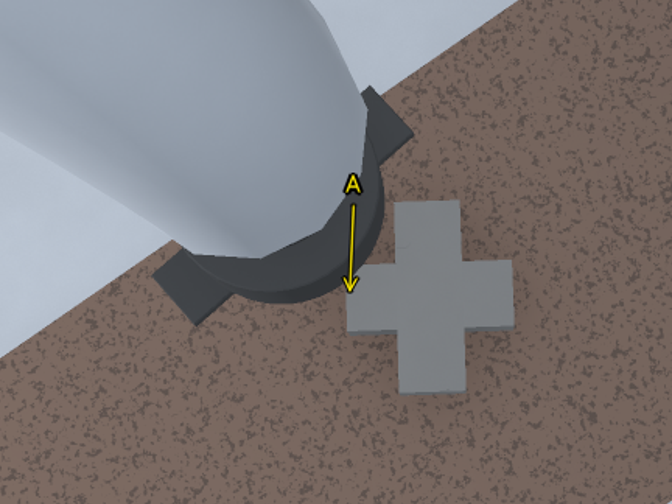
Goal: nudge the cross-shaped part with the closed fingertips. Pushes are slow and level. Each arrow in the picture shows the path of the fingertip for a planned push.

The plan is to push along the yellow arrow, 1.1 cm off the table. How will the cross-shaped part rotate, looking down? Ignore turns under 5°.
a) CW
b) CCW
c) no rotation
b
